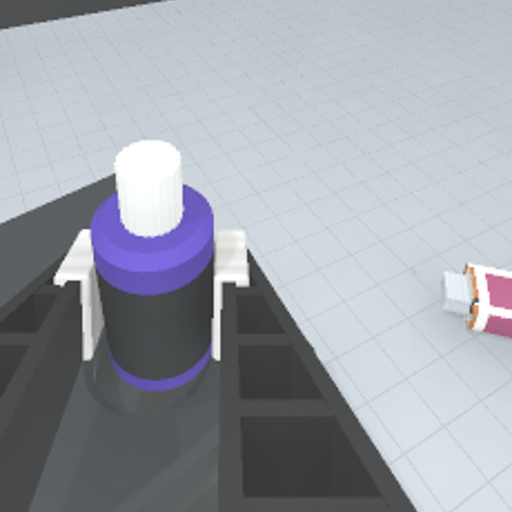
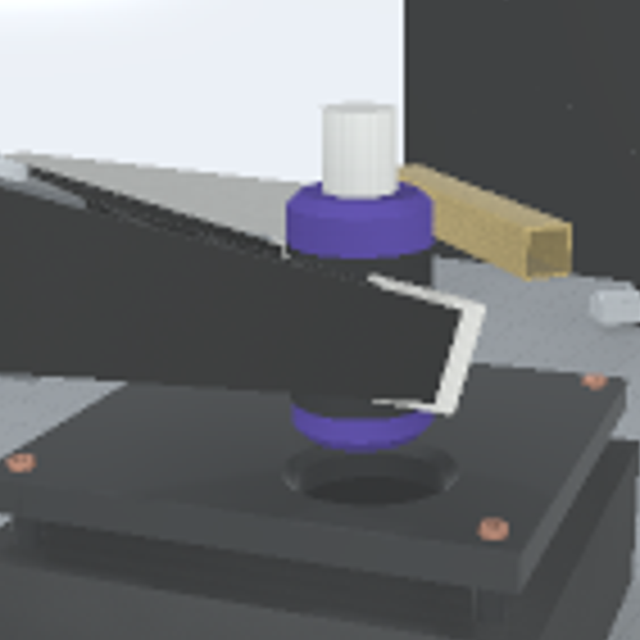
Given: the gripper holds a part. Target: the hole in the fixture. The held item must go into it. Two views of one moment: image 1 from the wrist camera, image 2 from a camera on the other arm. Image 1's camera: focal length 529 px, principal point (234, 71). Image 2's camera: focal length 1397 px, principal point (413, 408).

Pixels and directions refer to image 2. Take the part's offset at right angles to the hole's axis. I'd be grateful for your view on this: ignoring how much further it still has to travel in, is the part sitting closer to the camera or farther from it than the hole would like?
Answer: closer

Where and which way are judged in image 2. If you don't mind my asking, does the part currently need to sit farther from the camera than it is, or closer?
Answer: farther

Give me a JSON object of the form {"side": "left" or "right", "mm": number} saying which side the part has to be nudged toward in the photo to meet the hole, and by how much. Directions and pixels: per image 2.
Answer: {"side": "right", "mm": 1.3}

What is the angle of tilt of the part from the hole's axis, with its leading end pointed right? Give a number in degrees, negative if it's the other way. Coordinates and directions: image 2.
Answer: 0.0
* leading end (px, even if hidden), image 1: (162, 343)
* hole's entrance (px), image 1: (148, 351)
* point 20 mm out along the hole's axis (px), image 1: (142, 293)
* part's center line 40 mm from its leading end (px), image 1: (151, 204)
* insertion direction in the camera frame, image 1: [-0.02, 0.87, 0.50]
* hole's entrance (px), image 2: (371, 469)
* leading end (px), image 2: (362, 430)
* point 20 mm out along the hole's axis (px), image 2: (370, 352)
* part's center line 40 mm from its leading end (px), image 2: (359, 176)
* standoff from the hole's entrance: 9.0 mm
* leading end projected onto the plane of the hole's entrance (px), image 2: (363, 483)
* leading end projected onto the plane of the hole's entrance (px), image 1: (164, 368)

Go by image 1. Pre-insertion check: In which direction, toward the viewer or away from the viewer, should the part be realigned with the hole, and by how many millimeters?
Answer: Away from the viewer, 4.8 mm
